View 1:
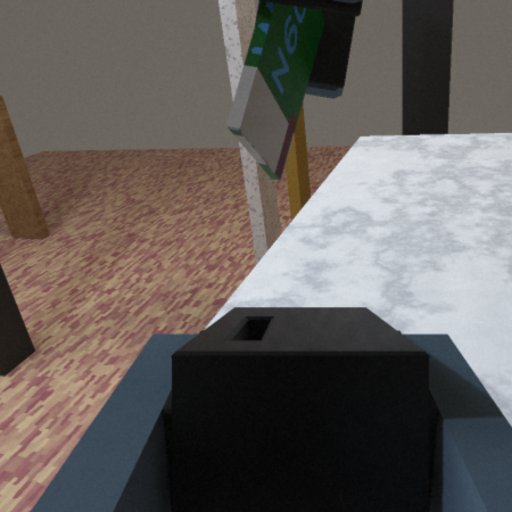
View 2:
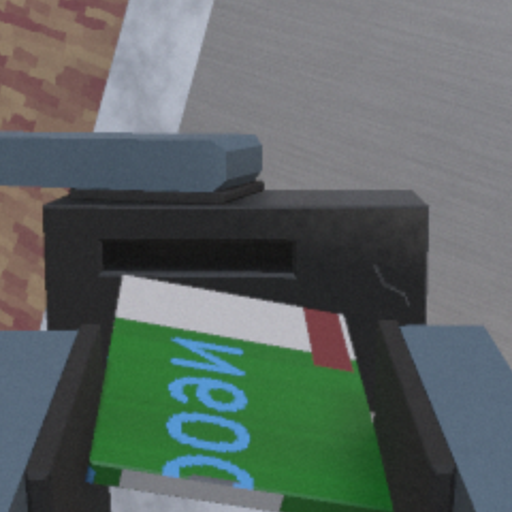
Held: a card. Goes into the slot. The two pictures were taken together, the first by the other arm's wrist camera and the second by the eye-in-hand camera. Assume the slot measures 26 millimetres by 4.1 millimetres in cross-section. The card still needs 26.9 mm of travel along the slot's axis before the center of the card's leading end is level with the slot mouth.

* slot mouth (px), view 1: [253, 326]
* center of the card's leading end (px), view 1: [257, 157]
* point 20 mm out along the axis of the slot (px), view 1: [252, 194]
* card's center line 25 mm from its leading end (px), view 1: [296, 17]
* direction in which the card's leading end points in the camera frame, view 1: [-0.26, 0.96, -0.07]
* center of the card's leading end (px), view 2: [232, 303]
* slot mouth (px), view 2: [196, 258]
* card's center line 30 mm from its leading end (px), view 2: [242, 481]
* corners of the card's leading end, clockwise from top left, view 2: [123, 273], [343, 314], [338, 331], [120, 291]
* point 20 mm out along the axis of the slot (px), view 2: [175, 288]
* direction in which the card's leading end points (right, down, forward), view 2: [-0.04, -0.40, 0.92]
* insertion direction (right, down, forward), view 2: [0.07, -0.15, 0.99]
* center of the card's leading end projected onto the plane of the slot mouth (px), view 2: [248, 259]
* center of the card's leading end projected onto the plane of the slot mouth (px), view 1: [257, 320]
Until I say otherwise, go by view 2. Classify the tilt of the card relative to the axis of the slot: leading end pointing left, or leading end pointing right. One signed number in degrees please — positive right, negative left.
-6
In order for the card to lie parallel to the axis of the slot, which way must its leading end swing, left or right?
right
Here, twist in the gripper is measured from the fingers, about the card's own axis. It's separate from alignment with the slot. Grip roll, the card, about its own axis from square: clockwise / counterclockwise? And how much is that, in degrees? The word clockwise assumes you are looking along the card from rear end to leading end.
clockwise, 13°
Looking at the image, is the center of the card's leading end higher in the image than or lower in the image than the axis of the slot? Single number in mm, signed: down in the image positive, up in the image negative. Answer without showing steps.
0
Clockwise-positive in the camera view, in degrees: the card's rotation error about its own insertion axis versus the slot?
13°
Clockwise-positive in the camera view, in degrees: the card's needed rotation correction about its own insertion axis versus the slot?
-13°
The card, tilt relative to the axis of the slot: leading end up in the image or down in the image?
up
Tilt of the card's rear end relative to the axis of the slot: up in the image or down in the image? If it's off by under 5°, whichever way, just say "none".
down
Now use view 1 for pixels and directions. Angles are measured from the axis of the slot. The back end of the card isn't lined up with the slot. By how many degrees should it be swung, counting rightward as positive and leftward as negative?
-15°
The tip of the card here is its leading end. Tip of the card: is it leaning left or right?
Left.
